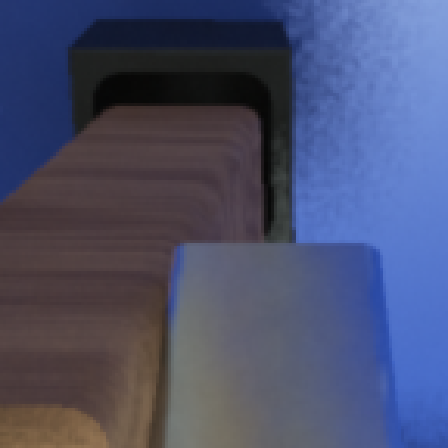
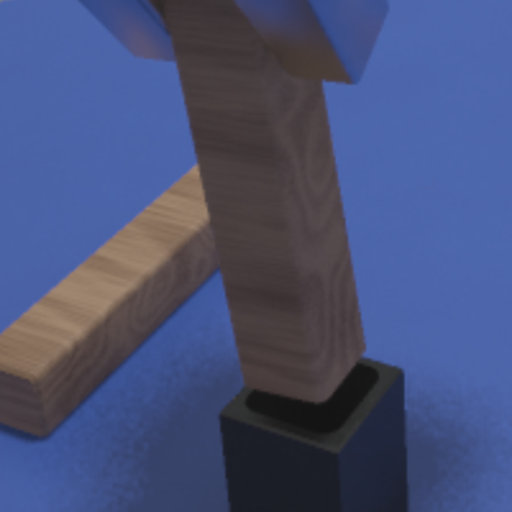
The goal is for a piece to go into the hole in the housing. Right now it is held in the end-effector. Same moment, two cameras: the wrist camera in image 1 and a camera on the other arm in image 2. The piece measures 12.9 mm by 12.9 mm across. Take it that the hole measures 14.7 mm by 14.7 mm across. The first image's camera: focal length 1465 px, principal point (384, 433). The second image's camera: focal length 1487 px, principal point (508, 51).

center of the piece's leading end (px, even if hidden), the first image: (183, 184)
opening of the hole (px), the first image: (184, 160)
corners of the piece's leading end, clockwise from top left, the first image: (108, 113), (251, 113), (256, 253), (118, 253)
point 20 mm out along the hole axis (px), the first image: (176, 209)
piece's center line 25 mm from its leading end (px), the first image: (135, 262)
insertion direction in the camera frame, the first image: [-0.10, -0.35, 0.93]
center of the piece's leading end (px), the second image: (306, 369)
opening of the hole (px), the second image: (312, 388)
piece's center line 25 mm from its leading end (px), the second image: (277, 213)
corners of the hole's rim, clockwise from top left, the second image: (294, 343), (385, 371), (332, 438), (237, 406)
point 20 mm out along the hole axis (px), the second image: (304, 269)
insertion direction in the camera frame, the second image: [-0.01, 0.88, 0.47]
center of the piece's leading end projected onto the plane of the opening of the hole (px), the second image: (308, 394)
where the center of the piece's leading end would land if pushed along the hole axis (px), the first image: (185, 175)
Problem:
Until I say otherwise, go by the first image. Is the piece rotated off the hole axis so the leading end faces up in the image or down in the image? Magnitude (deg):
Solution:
up, 1°
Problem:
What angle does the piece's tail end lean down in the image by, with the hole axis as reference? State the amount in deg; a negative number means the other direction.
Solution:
1
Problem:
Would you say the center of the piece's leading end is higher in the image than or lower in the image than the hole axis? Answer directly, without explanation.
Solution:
lower
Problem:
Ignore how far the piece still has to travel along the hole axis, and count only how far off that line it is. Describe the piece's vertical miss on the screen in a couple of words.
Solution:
Too far down
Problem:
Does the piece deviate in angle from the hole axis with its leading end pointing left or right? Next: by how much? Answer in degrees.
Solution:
right, 6°
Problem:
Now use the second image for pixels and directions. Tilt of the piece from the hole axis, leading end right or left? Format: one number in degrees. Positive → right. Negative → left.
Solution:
5
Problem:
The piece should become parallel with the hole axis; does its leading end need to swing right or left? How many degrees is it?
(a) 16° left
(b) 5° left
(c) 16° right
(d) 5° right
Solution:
b
